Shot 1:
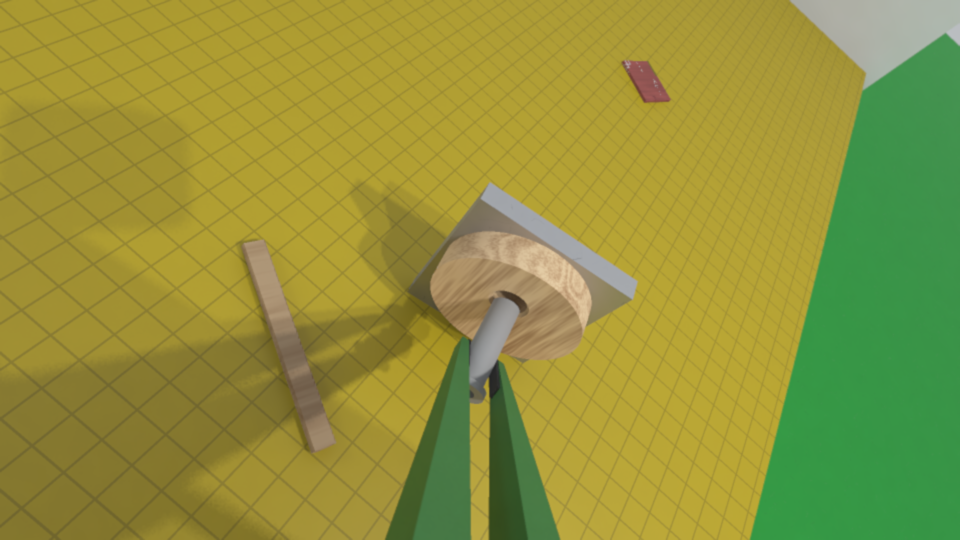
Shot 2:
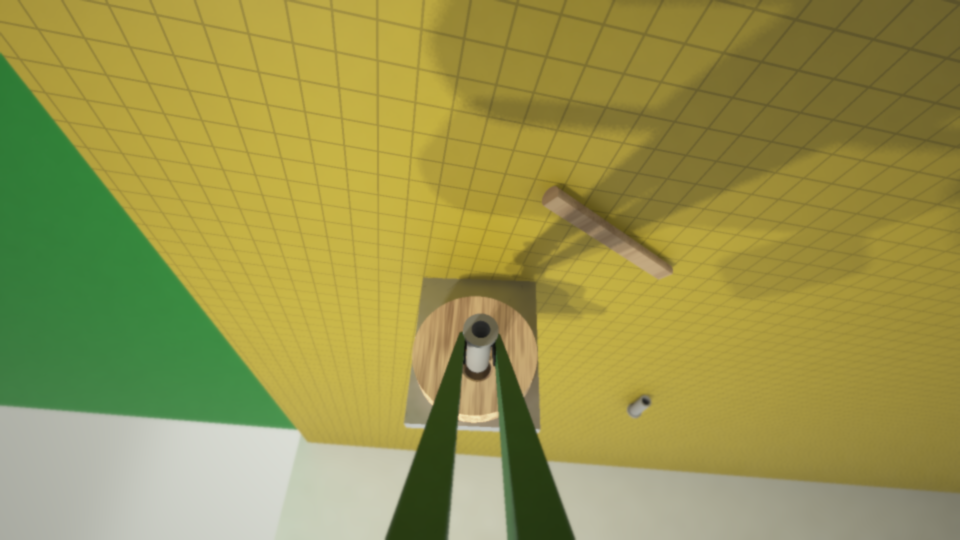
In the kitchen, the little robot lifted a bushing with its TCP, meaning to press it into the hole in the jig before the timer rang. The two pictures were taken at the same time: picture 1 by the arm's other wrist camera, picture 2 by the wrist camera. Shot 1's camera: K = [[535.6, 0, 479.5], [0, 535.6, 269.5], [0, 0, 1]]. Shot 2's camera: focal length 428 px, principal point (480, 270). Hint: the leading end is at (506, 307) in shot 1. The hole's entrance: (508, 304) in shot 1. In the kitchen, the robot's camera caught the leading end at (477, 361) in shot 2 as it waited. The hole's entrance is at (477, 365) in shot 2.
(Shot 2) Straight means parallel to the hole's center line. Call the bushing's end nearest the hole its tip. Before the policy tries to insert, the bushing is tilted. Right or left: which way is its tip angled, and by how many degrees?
Left, 2.7 degrees

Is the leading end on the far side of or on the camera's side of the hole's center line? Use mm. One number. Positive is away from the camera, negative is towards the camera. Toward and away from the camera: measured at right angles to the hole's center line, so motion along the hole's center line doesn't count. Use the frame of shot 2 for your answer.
1.6

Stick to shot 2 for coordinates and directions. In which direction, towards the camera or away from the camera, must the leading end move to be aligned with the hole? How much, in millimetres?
1.6 mm towards

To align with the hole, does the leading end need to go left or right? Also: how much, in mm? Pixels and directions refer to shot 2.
0.0 mm

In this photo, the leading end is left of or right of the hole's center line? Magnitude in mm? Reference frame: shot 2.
0.0 mm
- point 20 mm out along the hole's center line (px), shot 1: (485, 357)
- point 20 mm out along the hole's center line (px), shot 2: (476, 346)
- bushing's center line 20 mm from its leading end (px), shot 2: (479, 342)
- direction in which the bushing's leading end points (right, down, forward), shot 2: [-0.04, 0.53, 0.85]
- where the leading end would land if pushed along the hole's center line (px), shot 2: (477, 361)
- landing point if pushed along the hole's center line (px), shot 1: (506, 306)
